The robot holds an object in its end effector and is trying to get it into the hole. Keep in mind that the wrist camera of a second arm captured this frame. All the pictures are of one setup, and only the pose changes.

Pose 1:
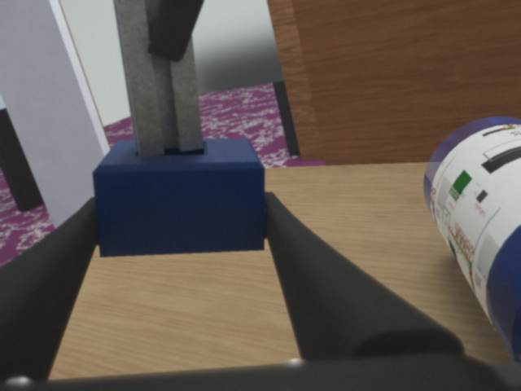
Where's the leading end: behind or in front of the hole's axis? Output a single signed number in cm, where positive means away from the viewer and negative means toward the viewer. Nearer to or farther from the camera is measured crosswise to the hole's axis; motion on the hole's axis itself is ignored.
-0.27
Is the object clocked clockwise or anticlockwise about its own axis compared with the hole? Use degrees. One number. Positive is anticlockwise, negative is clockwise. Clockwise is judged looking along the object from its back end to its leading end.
11
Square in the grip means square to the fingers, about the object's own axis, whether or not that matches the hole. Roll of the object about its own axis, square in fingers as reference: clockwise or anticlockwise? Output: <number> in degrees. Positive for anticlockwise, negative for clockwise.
-6

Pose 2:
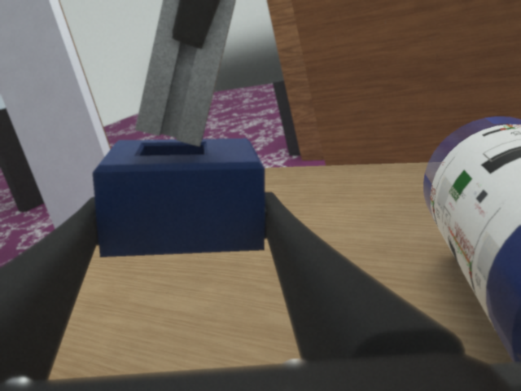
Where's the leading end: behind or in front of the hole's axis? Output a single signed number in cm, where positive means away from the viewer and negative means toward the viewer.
-0.67
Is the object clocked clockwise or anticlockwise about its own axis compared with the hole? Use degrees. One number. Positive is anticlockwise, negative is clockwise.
-4
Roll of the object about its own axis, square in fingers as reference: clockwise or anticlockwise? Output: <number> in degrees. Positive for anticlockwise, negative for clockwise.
-1

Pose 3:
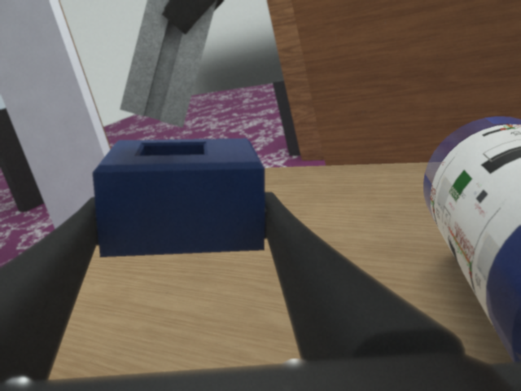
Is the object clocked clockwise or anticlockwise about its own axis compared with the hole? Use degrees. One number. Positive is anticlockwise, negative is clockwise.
1
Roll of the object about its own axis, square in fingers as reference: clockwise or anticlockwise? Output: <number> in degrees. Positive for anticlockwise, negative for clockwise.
0

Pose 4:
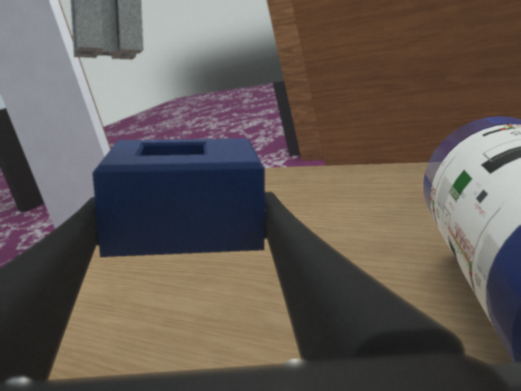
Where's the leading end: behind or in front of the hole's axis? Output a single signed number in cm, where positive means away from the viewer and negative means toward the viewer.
1.19
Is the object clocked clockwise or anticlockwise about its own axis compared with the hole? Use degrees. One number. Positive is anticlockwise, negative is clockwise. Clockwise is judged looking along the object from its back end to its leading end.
17

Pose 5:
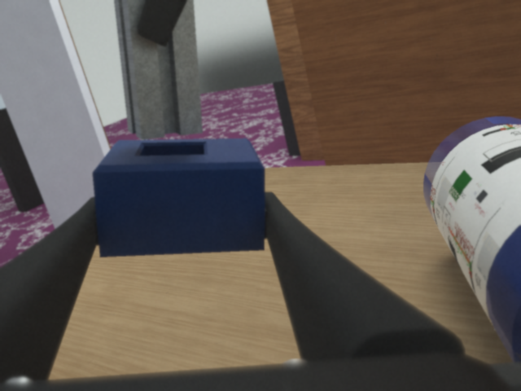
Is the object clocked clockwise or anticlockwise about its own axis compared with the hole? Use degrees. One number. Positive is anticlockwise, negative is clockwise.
19
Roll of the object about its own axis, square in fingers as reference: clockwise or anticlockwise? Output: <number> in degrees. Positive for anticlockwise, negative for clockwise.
19

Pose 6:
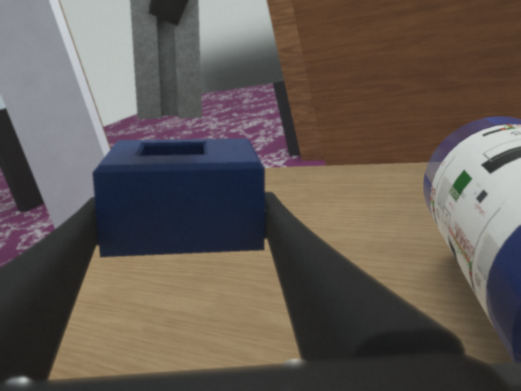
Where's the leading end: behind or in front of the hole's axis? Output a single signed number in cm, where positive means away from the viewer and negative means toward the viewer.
0.00
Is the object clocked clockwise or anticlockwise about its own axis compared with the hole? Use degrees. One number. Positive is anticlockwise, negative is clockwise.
0

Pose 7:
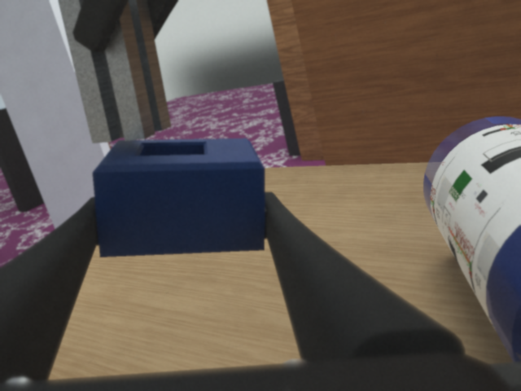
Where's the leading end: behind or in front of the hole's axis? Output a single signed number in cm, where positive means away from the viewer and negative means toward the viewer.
0.92
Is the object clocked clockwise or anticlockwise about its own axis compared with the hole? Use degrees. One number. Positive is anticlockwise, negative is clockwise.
-23
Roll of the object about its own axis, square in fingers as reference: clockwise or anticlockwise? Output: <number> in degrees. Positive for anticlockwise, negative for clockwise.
-1

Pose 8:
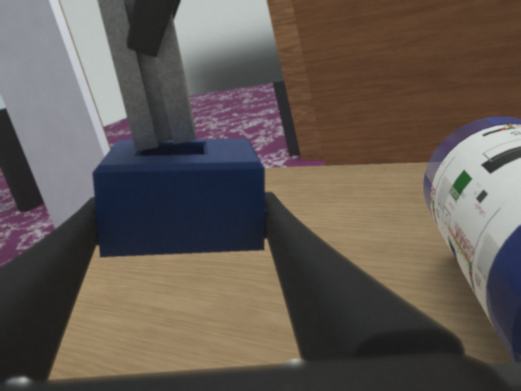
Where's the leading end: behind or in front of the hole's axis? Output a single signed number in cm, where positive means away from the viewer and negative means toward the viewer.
0.54
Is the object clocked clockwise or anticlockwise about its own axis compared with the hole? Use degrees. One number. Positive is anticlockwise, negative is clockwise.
0
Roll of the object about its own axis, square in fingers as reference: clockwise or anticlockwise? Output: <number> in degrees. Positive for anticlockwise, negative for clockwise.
0
